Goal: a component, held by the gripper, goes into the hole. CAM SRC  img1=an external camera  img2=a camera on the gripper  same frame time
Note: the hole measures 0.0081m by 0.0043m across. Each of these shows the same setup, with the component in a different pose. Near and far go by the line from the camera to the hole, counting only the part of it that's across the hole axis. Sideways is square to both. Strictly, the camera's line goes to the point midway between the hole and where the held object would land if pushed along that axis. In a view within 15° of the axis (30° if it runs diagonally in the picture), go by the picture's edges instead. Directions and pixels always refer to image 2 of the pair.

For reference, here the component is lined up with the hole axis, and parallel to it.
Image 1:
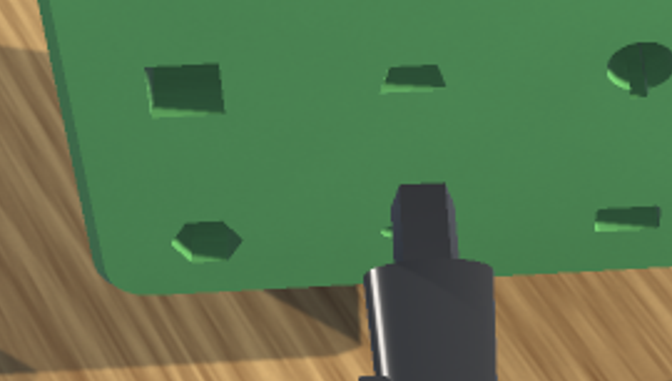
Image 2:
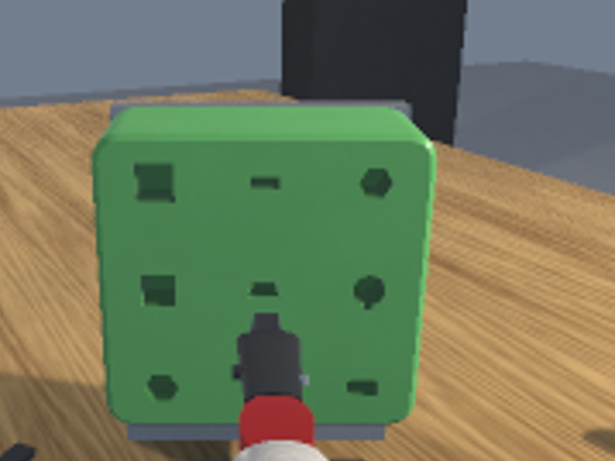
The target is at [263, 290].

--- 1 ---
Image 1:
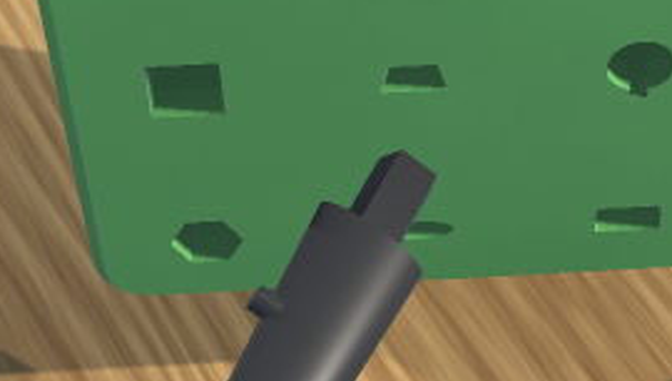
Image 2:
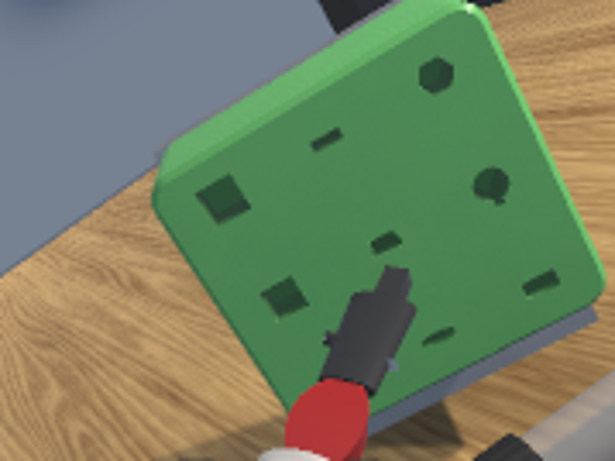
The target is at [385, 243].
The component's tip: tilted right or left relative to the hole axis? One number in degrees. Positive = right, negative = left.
27
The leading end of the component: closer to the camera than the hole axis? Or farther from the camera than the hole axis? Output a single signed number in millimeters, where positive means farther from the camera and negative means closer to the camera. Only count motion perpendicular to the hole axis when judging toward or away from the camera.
3
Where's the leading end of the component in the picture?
[397, 273]
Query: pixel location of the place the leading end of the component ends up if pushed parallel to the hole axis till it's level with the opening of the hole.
[388, 256]
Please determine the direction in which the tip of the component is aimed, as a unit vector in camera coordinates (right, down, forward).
[0.39, -0.56, 0.74]

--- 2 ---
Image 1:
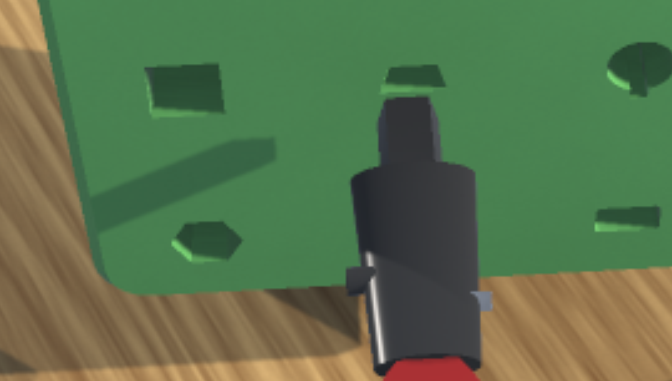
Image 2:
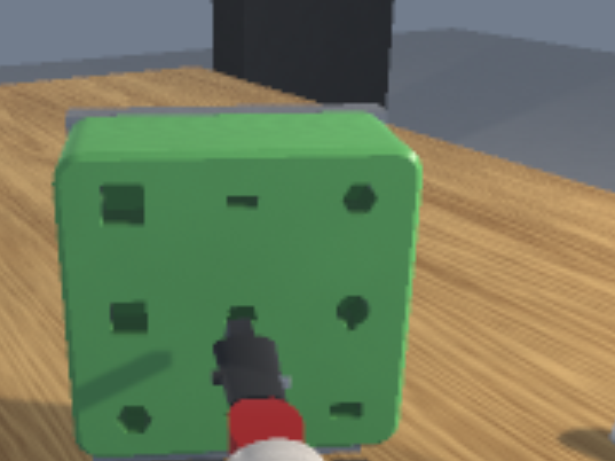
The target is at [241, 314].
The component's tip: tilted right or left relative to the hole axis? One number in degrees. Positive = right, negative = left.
-1
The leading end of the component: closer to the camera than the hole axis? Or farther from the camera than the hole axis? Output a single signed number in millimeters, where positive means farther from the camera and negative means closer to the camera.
1
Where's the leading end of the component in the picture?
[239, 325]
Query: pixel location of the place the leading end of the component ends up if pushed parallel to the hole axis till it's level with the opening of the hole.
[237, 319]
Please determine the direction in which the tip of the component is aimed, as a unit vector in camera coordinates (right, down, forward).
[-0.09, -0.35, 0.93]

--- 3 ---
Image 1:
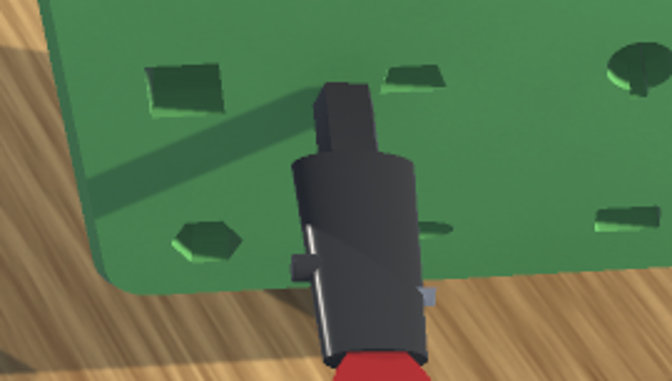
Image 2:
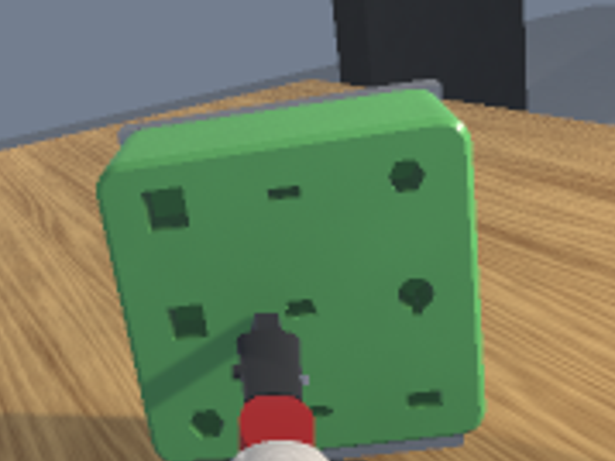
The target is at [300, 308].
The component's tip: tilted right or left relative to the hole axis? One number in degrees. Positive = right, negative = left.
-3
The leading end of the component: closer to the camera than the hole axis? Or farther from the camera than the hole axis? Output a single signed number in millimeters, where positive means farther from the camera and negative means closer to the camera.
3
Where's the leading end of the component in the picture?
[266, 319]
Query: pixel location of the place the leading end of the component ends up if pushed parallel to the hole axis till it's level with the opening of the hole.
[266, 318]
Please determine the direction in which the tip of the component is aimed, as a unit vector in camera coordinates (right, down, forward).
[0.00, -0.38, 0.93]

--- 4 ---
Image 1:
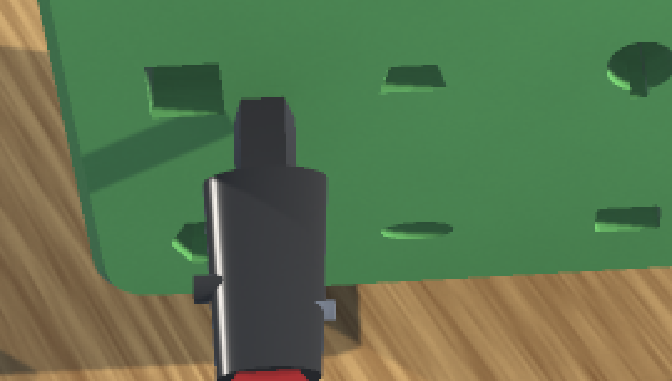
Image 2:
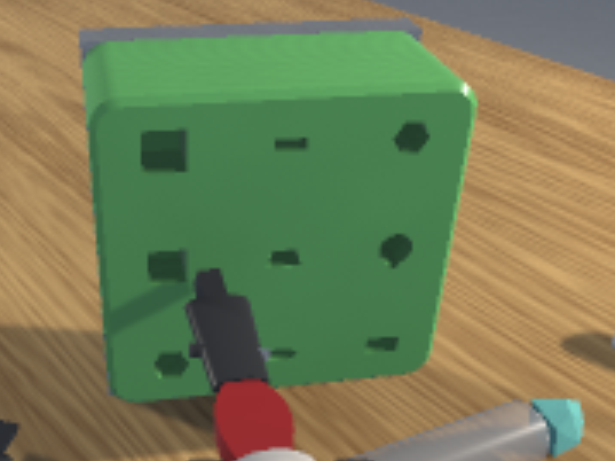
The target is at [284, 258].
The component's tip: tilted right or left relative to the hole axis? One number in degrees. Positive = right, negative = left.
0
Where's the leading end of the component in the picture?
[208, 275]
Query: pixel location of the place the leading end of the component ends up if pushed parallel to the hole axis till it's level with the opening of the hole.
[207, 272]
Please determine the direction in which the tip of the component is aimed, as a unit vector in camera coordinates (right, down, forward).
[-0.18, -0.55, 0.82]
